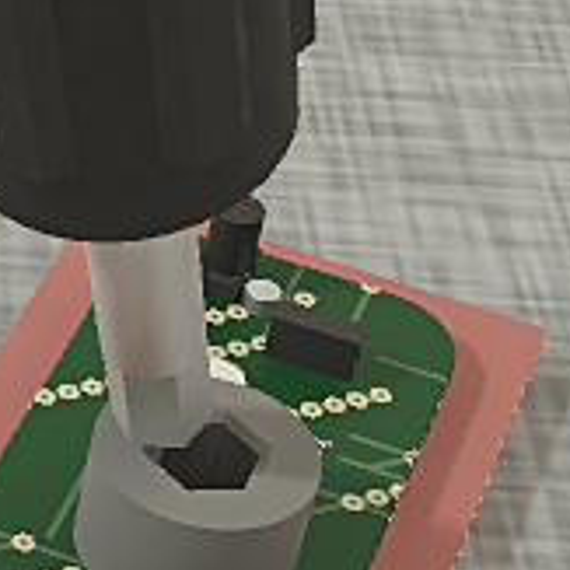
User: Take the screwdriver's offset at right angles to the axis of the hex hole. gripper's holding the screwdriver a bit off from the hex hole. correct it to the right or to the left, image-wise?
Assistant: to the right
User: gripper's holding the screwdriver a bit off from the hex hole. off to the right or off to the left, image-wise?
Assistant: to the left
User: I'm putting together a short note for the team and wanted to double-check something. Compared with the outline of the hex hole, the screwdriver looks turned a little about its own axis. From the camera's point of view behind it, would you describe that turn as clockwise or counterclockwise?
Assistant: Clockwise
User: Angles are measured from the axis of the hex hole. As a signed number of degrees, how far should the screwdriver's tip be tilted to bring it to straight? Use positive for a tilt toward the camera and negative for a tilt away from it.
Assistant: +13°
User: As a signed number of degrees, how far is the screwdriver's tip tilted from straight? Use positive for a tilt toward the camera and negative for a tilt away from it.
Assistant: -13°
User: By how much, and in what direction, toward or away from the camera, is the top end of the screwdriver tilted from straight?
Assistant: 13° toward the camera
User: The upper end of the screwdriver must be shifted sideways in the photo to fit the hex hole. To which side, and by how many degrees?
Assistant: Right, 12°
